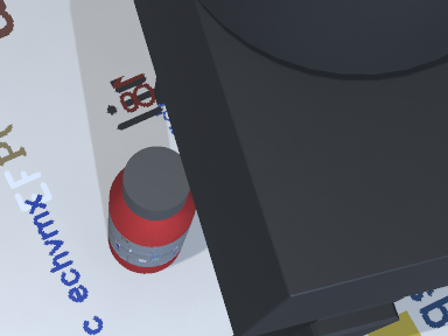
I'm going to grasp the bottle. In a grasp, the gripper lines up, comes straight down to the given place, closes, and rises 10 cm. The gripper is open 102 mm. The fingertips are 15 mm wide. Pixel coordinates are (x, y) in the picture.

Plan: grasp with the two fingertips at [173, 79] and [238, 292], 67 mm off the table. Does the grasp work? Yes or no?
No
